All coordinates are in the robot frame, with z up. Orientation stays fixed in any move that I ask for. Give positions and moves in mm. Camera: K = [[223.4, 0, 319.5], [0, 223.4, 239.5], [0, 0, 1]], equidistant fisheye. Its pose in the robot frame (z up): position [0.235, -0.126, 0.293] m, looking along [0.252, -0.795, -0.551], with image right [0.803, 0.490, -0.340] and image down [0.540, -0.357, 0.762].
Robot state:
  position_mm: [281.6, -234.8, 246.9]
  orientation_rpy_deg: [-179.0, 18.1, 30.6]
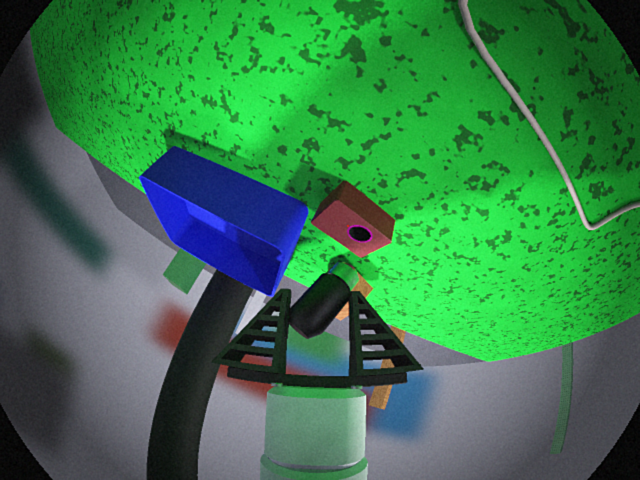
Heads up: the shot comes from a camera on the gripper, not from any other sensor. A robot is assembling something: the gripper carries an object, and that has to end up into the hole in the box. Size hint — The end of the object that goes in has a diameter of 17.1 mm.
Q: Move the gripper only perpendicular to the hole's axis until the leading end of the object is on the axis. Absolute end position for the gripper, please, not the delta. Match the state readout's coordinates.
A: [289.8, -251.0, 246.9]
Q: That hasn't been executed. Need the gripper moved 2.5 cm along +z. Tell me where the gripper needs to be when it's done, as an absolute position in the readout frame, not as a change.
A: [281.6, -234.8, 271.9]
